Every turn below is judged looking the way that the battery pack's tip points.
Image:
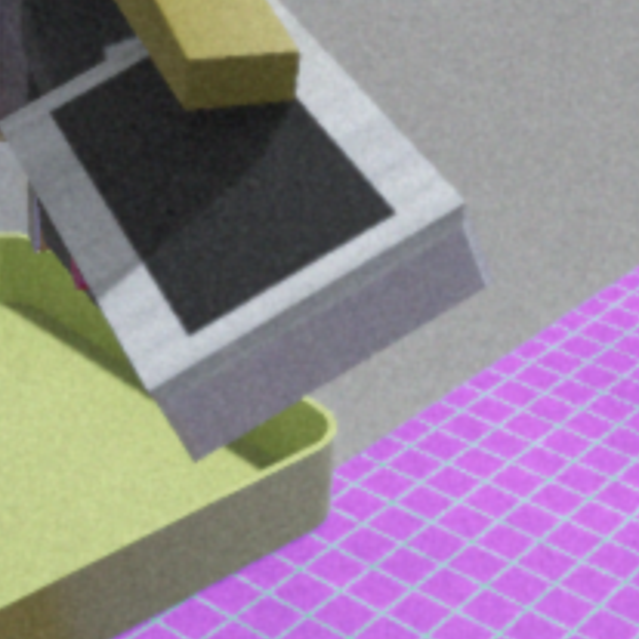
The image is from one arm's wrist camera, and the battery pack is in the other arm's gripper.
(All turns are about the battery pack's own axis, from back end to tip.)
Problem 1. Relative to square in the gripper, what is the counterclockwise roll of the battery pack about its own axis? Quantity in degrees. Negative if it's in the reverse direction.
-27
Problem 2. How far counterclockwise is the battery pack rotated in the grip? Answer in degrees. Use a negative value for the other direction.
-27
